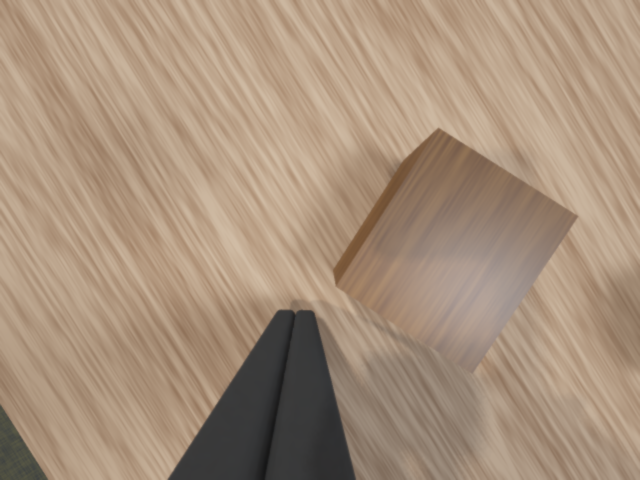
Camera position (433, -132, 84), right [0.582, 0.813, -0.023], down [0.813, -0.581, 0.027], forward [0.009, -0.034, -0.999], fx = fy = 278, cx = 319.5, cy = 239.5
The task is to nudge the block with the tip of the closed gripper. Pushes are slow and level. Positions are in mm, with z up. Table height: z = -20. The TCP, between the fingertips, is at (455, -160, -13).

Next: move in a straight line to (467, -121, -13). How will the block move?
It slides, and turns counterclockwise by about 15° (seen from above).
